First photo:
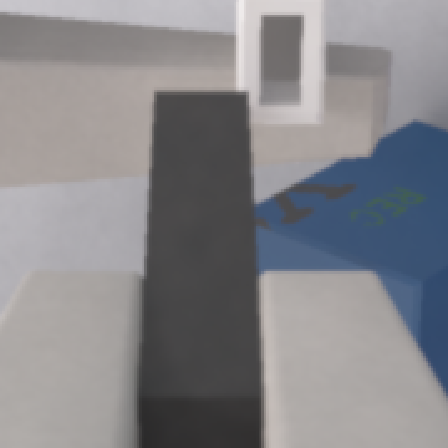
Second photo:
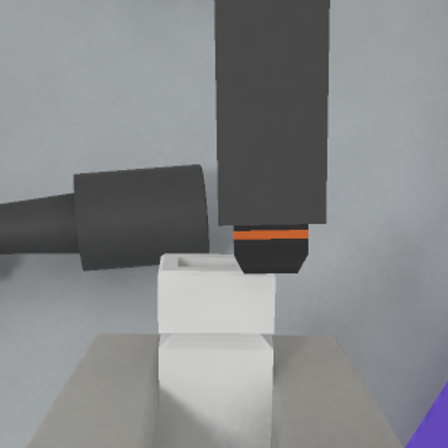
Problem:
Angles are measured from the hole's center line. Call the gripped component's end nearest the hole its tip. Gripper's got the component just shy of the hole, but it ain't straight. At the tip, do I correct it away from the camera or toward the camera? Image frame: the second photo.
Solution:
Away

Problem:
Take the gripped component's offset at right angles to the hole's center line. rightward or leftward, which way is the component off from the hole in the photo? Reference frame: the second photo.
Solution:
rightward

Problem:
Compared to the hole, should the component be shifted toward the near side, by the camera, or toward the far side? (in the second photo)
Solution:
Toward the far side, 6.0 mm.

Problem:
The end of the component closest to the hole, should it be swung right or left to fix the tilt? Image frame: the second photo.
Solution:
It should be swung left.

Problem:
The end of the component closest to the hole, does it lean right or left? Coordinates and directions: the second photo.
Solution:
It leans right.

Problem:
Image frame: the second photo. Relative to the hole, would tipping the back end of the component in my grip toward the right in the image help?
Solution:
Yes
